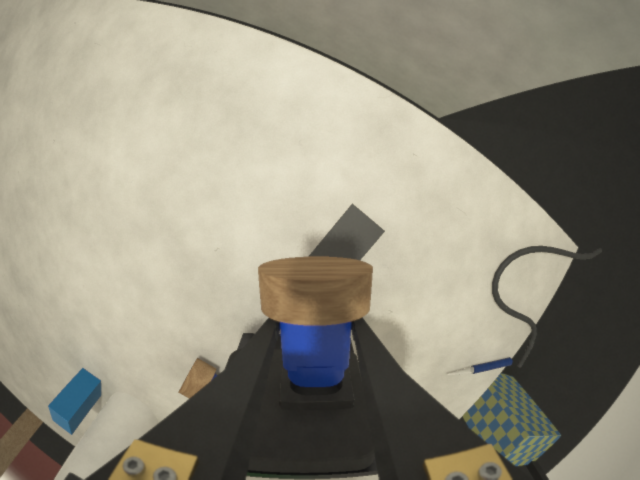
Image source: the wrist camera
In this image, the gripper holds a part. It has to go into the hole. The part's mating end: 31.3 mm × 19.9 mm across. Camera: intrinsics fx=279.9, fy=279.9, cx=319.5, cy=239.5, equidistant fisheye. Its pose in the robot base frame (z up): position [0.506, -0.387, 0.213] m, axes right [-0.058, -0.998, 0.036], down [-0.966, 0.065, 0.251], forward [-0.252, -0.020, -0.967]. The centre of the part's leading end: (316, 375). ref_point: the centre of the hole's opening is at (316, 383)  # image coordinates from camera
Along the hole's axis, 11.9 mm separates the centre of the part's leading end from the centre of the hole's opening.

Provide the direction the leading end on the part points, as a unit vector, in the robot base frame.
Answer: [-1.00, 0.06, 0.00]
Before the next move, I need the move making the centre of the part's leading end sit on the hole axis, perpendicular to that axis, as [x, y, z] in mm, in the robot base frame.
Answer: [0.0, -0.2, -5.8]
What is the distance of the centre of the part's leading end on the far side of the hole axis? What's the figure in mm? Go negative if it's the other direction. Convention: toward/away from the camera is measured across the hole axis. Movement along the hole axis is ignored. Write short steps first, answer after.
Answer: Leading end at (316, 375), hole at (316, 383)
Gap along the axis ≈ 11.9 mm
Pushed straight in, it lands at (316, 389)
Its miss has a component of 6.6 px nearer to the camera
Scale that way ≈ 1.14 px/mm
Offset = 6.6 / 1.14 = 5.8 mm
So: -5.8
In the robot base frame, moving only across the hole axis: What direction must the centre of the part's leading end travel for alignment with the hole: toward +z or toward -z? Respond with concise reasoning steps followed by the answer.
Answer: Move to the right ≈ 0.1 mm, along [-0.06, -1.00, 0.02]
Move further from the camera ≈ 5.8 mm, along [0.00, -0.02, -1.00]
z: 0.1 × 0.02 + 5.8 × -1.0 = -5.8 mm
So: -z
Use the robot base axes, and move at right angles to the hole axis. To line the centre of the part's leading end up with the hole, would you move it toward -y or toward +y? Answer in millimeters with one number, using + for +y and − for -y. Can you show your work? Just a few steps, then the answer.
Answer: Move to the right ≈ 0.1 mm, along [-0.06, -1.00, 0.02]
Move further from the camera ≈ 5.8 mm, along [0.00, -0.02, -1.00]
y: 0.1 × -1.0 + 5.8 × -0.02 = -0.2 mm
So: -0.2
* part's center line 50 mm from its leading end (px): (315, 297)
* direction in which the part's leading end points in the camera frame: [0.00, 0.97, 0.25]
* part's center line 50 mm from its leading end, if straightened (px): (315, 297)
